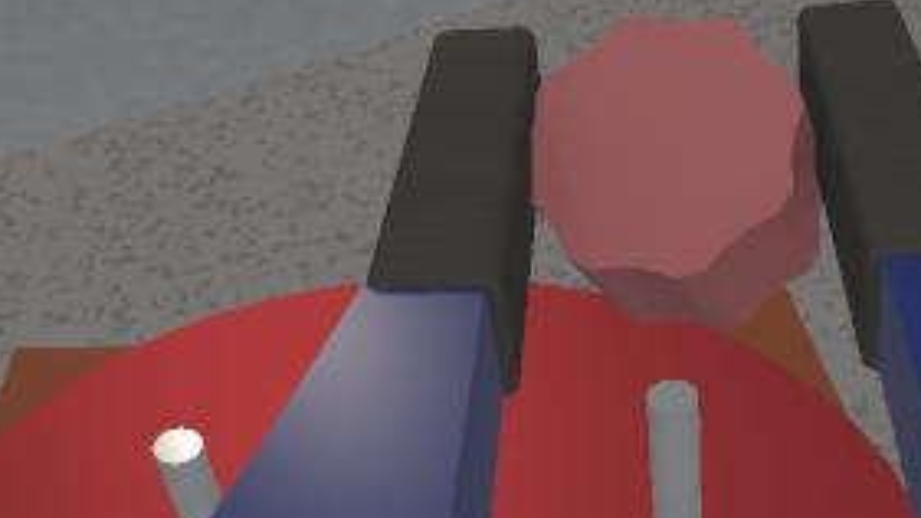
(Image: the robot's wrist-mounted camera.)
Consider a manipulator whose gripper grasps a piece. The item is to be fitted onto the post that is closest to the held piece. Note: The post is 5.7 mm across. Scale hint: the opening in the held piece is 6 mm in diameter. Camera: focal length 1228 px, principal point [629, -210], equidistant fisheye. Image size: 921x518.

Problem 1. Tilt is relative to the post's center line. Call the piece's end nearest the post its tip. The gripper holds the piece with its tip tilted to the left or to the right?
The tip is tilted to the right.

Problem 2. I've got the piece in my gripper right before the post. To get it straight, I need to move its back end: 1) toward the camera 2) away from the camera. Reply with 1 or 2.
2

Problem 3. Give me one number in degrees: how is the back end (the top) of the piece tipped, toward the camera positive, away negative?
+32.8°

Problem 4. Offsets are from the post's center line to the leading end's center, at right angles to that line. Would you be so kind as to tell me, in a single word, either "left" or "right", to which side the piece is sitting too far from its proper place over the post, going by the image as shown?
right

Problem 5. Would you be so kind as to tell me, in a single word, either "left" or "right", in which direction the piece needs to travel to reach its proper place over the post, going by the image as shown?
left

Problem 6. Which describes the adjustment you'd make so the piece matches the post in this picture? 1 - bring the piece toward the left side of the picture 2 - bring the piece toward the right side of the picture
1

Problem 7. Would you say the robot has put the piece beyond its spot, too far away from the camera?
No

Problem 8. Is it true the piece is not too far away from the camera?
Yes

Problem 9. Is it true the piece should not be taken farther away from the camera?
No
